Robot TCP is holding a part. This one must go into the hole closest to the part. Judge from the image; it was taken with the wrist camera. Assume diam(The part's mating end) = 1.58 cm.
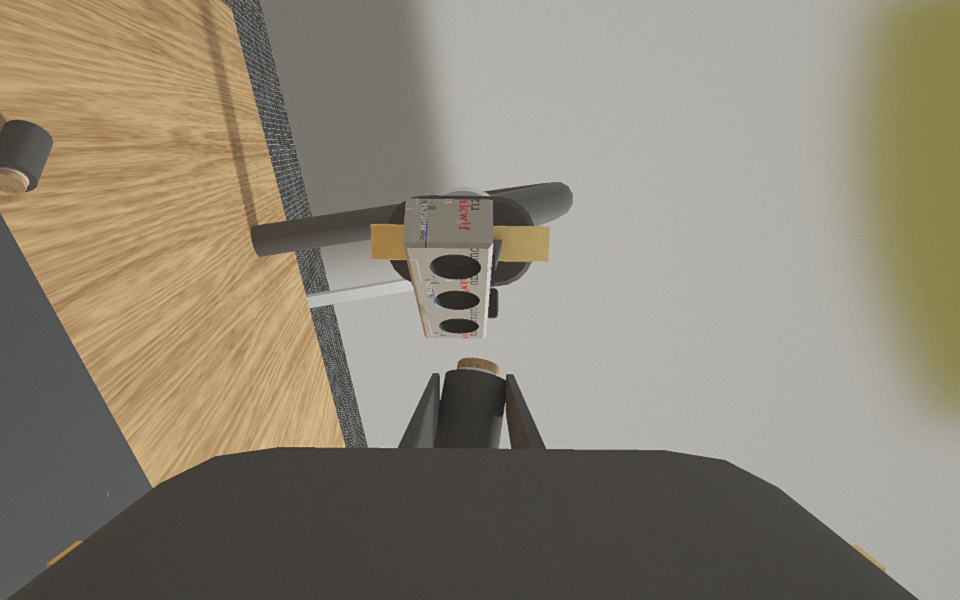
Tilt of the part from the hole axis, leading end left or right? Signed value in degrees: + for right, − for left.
9
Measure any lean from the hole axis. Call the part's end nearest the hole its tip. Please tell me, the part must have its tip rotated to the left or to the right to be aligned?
To the left.
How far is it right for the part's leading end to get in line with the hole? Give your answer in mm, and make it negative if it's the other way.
-8.7
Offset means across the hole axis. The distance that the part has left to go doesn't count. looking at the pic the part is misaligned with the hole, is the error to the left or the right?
to the right
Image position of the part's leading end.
[478, 364]
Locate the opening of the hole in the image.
[457, 300]
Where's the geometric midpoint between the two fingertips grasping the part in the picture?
[472, 389]
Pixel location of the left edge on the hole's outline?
[434, 300]
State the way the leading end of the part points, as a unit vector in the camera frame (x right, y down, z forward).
[0.16, -0.90, 0.42]
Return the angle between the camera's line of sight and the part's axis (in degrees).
73°
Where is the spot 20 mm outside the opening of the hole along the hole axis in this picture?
[456, 348]
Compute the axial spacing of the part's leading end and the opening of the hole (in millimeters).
26.9 mm
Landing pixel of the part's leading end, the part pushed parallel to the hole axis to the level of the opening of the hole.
[479, 299]
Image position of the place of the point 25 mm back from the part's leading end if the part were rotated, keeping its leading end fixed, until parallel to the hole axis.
[478, 433]
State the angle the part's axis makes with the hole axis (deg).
9°
